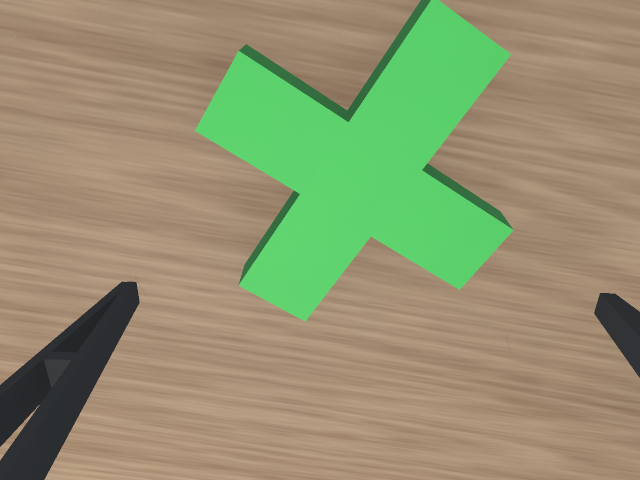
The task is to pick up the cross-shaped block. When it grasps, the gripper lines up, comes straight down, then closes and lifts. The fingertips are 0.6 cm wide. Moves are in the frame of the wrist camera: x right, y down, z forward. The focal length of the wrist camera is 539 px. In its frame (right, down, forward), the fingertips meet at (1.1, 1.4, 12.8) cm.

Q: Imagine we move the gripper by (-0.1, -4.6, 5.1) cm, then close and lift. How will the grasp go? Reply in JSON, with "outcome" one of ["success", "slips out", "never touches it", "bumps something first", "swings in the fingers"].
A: {"outcome": "success"}

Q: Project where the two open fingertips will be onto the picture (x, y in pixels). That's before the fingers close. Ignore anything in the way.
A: (187, 138) and (515, 145)
